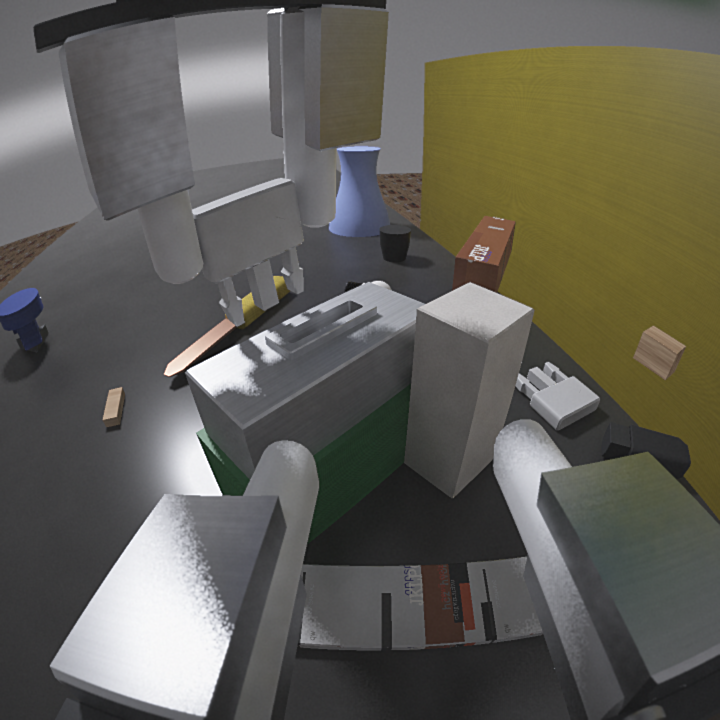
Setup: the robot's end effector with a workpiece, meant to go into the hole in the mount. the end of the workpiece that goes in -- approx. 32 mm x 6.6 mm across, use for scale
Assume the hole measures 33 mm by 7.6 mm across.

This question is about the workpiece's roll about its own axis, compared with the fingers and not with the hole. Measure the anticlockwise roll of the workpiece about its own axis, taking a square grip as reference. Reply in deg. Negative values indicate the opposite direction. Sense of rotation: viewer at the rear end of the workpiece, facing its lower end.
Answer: 3

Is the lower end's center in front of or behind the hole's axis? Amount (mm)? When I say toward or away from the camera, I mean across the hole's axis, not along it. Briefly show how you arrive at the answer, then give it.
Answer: Lower end at (266, 304), hole at (323, 319)
Gap along the axis ≈ 3.3 mm
Pushed straight in, it lands at (268, 312)
Its miss has a component of 13.6 px away from the viewer
Scale that way ≈ 1.39 px/mm
Offset = 13.6 / 1.39 = 9.8 mm
Answer: behind, 9.8 mm

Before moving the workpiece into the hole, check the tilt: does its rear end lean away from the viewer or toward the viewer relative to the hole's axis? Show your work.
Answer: Lower end at (266, 304)
30 mm back along its center line: (248, 226)
If it were straight, that would be at (256, 223)
The difference has a component of 1.5 px toward the viewer
At about 0.86 px/mm, that's 1.5 / 0.86 = 1.7 mm
Its rear end leans asin(1.7 / 30) = 3° that way, so its lower end points away from the viewer
Answer: toward

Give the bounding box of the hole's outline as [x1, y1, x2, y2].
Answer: [277, 299, 364, 344]

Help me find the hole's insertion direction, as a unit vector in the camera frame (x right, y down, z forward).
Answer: [0.02, 0.81, 0.59]

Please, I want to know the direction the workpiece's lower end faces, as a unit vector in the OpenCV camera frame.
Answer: [0.09, 0.76, 0.64]
